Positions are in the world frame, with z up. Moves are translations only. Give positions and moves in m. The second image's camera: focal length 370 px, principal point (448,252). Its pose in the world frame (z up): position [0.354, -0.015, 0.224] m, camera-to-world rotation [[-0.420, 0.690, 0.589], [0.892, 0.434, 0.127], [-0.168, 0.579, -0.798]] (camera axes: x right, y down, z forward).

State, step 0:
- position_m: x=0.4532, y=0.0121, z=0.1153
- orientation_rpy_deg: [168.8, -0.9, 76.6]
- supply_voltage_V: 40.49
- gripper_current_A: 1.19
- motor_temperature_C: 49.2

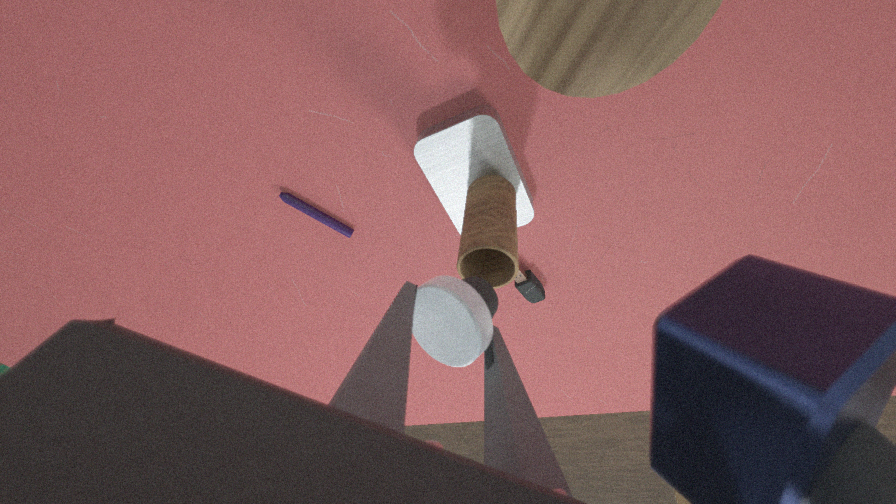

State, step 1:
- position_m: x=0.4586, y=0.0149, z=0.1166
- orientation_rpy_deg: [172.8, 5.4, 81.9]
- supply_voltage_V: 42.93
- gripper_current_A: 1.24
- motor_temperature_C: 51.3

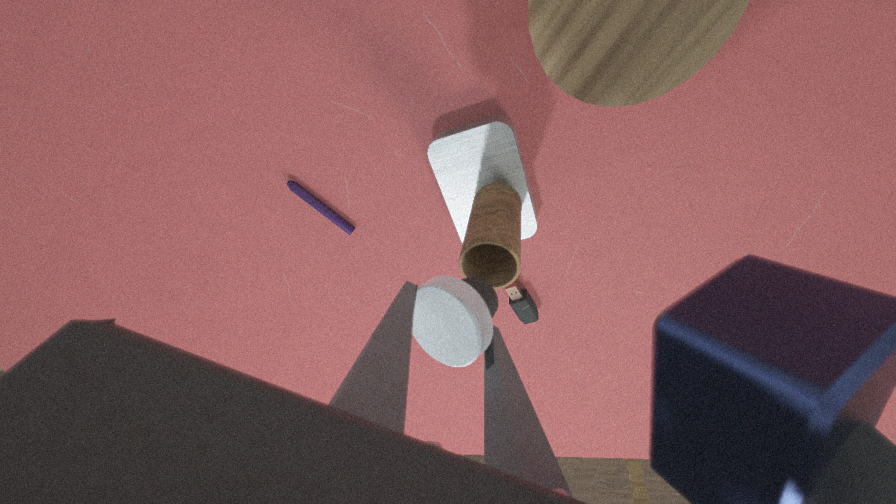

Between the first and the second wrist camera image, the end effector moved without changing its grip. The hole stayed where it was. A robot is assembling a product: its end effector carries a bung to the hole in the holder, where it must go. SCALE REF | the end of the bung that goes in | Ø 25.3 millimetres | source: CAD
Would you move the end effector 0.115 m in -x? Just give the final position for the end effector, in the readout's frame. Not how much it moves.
x=0.3436, y=0.0149, z=0.1166
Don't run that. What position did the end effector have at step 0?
x=0.4532, y=0.0121, z=0.1153
